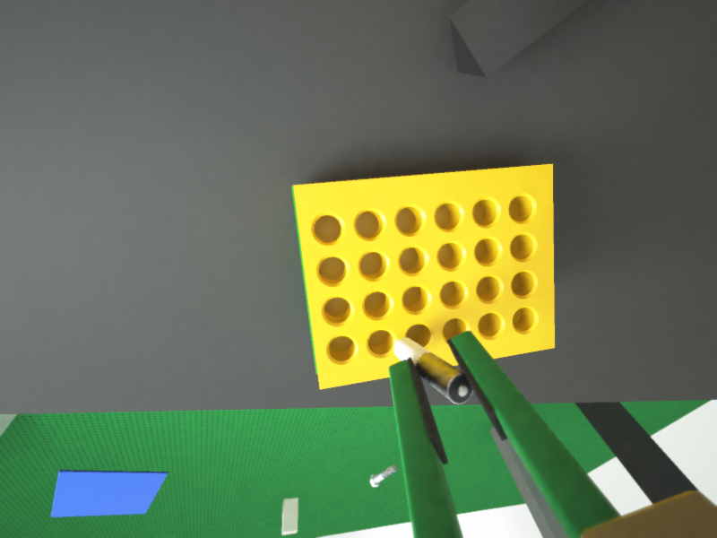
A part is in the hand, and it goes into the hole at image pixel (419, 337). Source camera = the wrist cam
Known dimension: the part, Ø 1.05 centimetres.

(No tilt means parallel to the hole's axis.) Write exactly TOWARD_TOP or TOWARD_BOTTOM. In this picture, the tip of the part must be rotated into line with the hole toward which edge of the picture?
TOWARD_TOP
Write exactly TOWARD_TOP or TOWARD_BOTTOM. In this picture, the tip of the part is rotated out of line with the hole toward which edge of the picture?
TOWARD_BOTTOM
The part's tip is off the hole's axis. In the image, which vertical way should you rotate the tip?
Up
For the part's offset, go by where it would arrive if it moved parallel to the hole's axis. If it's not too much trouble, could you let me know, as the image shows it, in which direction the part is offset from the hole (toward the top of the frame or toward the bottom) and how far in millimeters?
Toward the bottom of the frame, 5 mm
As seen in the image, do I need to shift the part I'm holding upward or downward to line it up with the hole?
upward
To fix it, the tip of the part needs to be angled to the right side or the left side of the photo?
It needs to be angled to the right side.
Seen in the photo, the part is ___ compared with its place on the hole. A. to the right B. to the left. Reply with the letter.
B
